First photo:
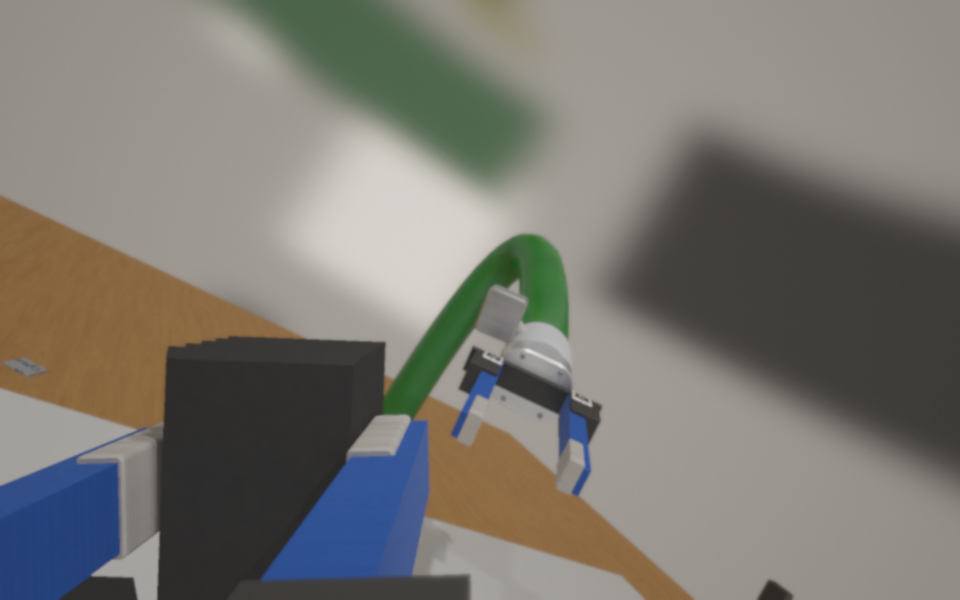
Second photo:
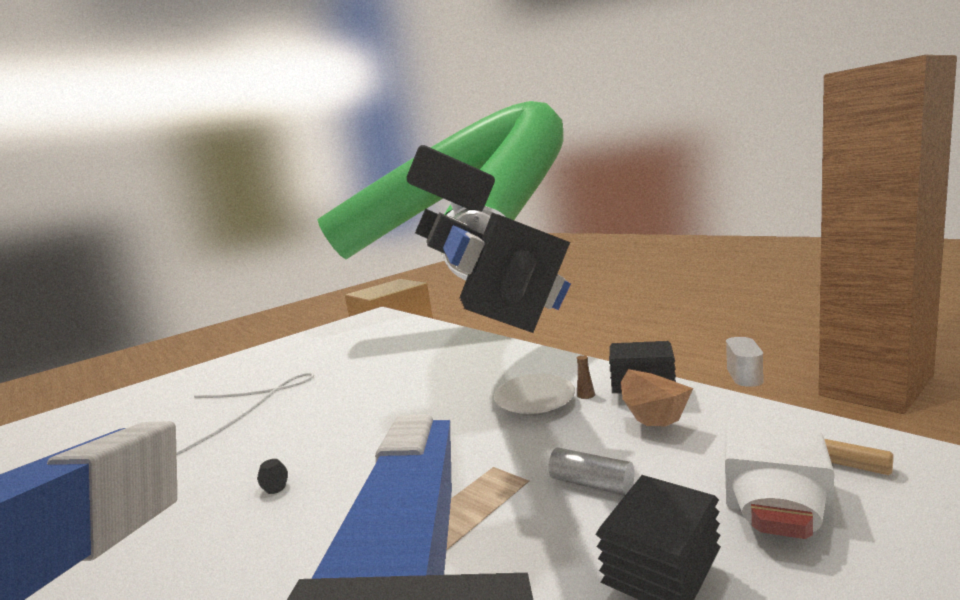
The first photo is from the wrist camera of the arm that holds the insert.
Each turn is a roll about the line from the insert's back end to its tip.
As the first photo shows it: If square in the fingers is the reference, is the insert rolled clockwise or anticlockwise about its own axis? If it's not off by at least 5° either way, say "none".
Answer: none
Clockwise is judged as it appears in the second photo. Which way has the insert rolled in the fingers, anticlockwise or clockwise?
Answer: anticlockwise
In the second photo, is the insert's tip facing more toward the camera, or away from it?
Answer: toward
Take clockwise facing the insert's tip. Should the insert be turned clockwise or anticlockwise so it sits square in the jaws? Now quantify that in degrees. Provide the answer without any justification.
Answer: 3.6° clockwise
